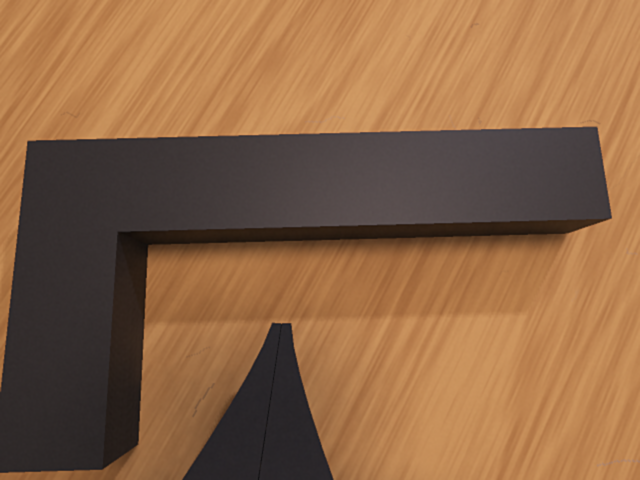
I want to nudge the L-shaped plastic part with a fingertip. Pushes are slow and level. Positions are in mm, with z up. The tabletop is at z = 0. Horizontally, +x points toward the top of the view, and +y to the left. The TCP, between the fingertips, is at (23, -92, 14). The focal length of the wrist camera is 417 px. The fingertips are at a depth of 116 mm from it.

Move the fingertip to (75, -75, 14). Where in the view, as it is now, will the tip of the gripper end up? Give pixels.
(228, 161)

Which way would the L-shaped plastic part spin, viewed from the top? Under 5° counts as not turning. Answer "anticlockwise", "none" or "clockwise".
none
